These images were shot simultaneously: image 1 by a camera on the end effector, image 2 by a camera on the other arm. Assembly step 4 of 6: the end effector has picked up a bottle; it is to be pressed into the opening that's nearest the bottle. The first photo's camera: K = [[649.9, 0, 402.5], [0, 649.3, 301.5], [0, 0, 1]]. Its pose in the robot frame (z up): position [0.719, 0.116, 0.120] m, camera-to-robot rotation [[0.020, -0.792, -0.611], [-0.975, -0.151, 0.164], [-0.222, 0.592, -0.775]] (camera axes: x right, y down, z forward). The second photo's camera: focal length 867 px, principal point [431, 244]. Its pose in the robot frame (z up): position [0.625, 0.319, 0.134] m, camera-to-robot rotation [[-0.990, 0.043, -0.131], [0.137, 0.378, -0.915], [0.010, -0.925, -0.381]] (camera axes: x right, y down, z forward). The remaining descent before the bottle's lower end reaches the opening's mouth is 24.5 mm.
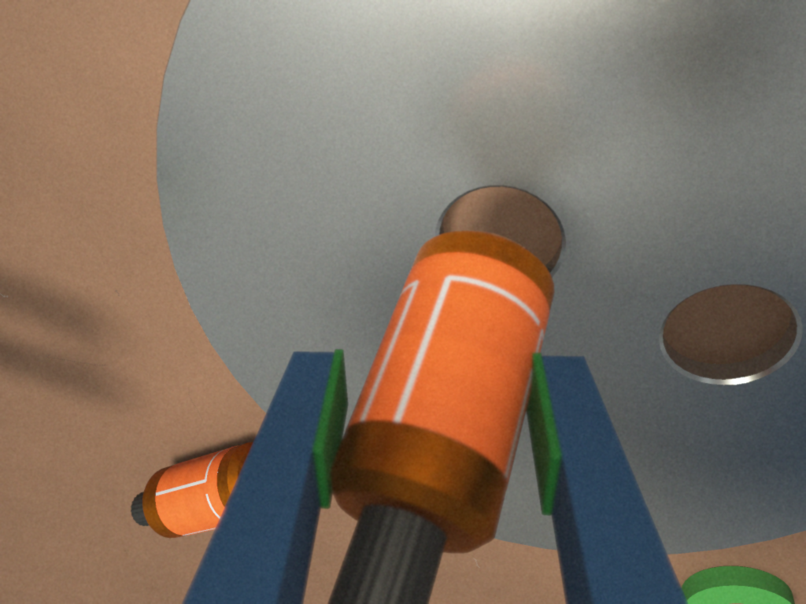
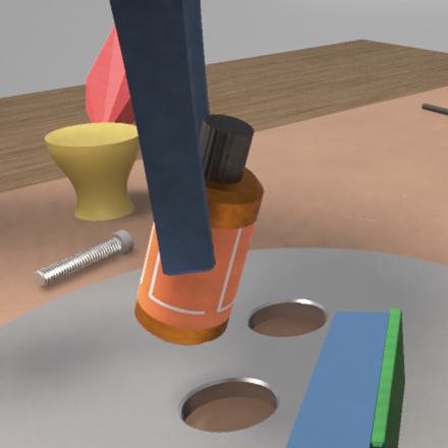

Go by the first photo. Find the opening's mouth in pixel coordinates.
[498, 244]
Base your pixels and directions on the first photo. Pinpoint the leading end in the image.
[486, 270]
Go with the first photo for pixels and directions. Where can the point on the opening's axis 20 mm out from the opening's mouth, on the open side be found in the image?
[486, 303]
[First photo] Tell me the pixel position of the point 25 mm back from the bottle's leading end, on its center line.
[442, 405]
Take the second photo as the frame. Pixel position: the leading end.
[180, 323]
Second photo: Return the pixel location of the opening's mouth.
[229, 403]
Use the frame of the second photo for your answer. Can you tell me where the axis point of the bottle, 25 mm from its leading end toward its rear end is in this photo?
[201, 237]
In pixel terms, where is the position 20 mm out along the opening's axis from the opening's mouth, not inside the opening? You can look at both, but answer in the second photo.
[223, 335]
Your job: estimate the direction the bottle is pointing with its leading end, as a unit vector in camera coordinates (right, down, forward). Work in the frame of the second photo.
[-0.32, 0.85, 0.41]
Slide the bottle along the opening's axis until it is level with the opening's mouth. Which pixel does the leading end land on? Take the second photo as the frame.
[189, 407]
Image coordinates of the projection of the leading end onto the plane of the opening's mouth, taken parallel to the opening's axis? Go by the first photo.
[502, 199]
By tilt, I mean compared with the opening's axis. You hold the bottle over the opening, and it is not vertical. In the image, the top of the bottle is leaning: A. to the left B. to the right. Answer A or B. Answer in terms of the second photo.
B
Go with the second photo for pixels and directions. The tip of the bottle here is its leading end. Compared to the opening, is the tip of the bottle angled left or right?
Left.
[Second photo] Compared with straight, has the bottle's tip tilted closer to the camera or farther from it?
Farther from the camera.
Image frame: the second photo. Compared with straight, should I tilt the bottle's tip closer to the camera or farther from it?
Closer to the camera.
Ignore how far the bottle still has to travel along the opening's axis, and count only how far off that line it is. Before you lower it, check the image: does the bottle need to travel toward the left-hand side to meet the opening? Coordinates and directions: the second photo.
No
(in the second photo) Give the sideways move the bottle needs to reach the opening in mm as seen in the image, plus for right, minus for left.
+10.1 mm
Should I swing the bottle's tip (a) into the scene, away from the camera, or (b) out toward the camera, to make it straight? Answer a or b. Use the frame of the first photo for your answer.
a
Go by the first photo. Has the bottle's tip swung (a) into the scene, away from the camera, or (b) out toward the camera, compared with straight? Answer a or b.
b
